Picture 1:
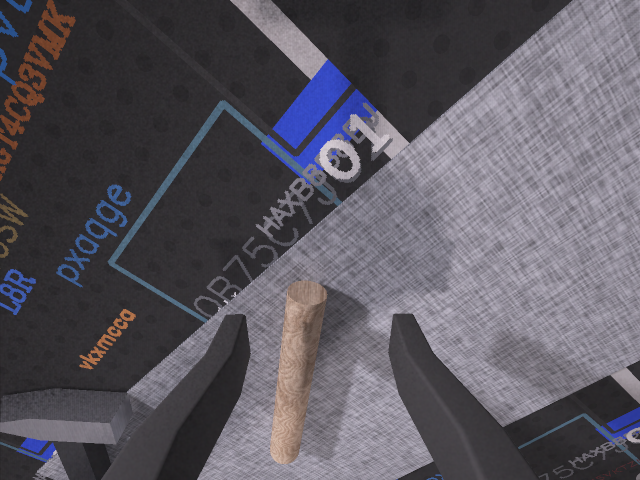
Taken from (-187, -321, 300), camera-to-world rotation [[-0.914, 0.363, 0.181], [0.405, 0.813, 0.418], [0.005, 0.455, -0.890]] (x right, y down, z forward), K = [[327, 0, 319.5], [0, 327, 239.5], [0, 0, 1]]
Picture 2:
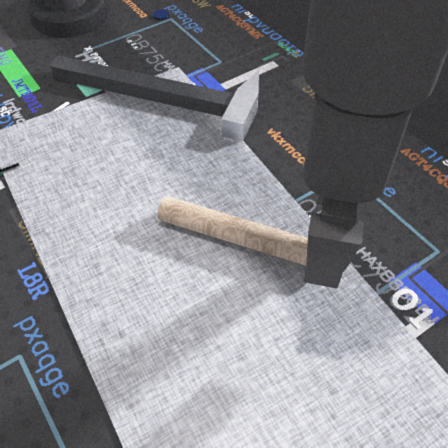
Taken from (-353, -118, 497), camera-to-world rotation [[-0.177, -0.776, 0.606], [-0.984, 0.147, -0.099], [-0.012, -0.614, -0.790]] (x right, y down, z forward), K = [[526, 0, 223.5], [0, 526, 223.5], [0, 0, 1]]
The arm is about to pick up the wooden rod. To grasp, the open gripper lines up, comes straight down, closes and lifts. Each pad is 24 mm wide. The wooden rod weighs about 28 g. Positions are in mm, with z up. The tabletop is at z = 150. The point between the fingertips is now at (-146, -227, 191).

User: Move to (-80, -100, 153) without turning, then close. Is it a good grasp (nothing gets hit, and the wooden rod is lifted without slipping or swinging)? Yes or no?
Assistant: Yes

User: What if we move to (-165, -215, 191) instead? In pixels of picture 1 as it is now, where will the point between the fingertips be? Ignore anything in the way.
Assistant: (370, 340)

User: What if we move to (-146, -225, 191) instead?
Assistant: (321, 338)
